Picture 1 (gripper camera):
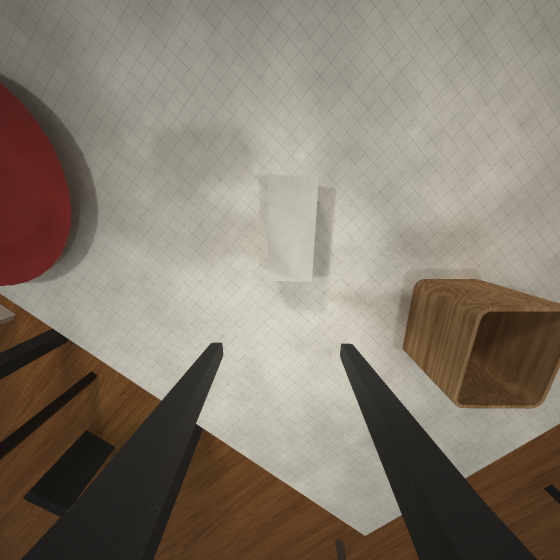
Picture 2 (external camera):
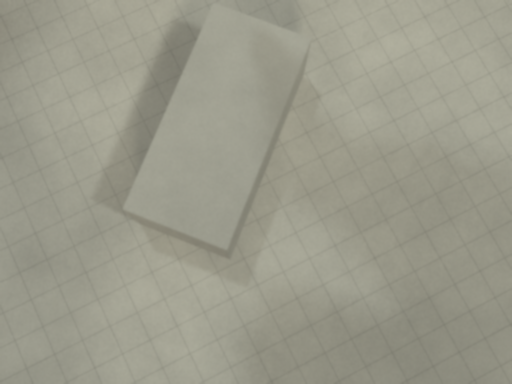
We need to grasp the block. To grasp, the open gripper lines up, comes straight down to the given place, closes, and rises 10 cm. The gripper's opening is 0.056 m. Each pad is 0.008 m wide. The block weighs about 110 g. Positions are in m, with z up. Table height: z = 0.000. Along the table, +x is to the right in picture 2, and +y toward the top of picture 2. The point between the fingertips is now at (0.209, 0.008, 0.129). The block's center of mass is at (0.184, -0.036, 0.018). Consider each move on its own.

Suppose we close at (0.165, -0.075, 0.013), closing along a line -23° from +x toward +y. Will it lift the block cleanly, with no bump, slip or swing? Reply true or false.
true

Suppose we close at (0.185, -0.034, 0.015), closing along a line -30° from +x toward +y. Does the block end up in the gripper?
Yes.

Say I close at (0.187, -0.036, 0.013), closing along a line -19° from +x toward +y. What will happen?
It's held firmly, and lifts cleanly.

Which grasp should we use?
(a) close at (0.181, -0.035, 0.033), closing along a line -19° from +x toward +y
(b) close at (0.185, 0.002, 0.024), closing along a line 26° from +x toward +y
(a)

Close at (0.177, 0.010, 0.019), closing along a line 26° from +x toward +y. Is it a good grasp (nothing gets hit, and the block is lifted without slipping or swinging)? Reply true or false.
false

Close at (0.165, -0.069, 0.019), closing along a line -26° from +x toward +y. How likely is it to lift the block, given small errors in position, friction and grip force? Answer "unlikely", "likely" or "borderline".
likely

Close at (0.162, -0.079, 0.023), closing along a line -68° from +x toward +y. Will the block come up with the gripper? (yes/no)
no

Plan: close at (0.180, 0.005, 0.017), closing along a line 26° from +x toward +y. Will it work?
No

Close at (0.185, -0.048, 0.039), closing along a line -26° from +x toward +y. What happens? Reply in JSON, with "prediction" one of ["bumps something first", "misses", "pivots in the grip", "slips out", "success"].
{"prediction": "misses"}

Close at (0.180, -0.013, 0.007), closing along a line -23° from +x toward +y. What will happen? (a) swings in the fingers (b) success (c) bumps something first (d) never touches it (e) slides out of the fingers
c

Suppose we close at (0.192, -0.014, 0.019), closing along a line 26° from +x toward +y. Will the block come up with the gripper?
No
